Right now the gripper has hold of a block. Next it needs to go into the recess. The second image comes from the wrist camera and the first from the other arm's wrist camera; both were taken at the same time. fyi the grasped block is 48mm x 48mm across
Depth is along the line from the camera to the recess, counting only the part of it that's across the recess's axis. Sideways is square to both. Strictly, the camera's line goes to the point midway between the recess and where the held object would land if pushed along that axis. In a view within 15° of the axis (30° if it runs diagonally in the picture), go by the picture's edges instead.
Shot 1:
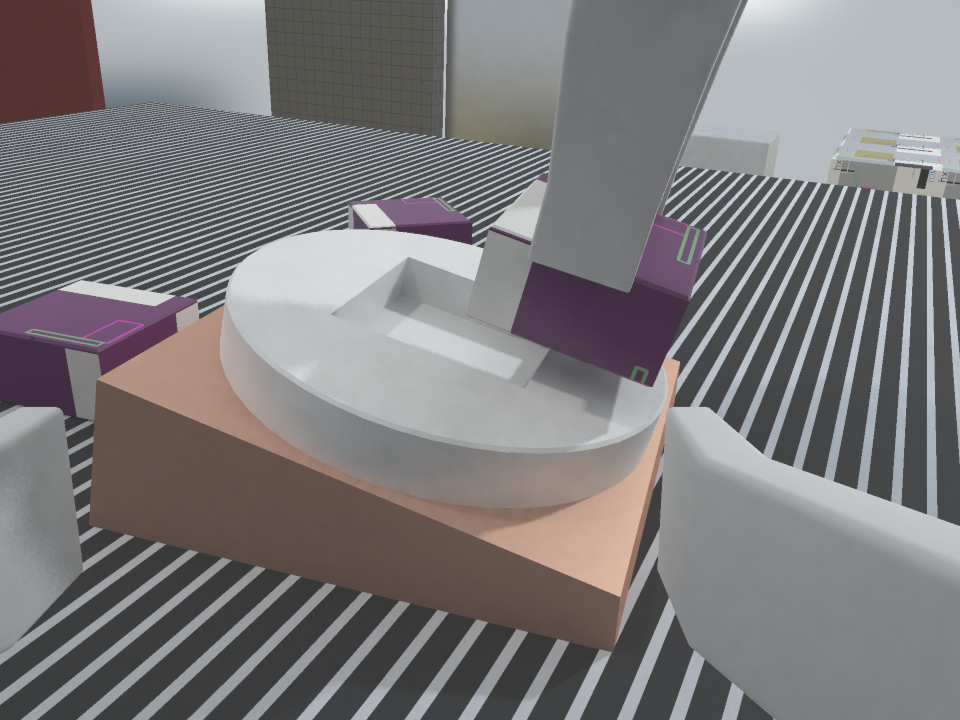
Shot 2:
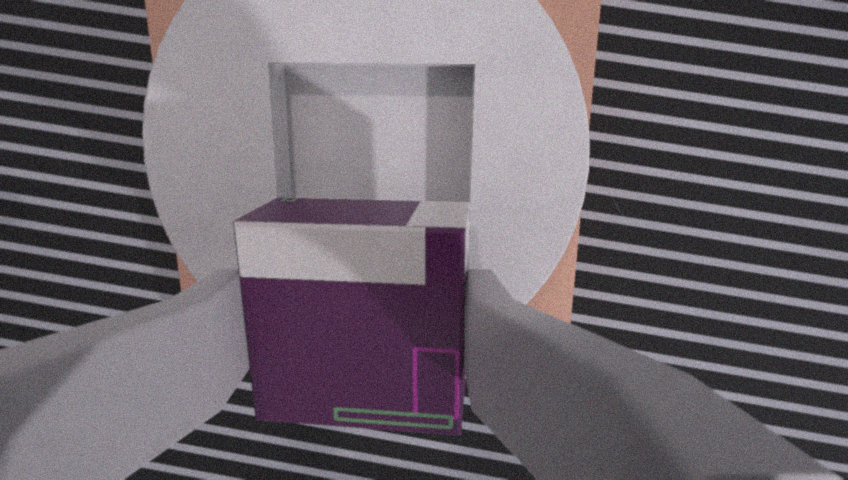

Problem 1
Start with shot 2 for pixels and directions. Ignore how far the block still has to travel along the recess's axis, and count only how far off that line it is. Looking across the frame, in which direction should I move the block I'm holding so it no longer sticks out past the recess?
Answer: To the left.
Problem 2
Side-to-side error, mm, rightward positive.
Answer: 17.0 mm
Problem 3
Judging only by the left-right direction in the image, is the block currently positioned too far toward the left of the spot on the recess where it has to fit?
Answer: No
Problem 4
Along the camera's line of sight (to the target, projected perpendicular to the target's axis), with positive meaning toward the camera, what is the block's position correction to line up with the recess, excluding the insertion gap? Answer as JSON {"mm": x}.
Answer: {"mm": 24.9}
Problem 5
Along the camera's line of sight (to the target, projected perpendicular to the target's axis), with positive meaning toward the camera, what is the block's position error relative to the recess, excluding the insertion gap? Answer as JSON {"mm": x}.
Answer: {"mm": -24.9}
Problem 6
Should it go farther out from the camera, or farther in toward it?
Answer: Farther in toward the camera, 24.9 mm.
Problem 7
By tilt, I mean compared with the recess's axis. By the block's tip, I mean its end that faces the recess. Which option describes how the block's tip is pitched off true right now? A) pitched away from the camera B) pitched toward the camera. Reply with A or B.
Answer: B
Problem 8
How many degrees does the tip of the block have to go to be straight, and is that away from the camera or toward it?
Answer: 3°, away from the camera
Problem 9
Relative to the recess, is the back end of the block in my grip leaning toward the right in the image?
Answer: No
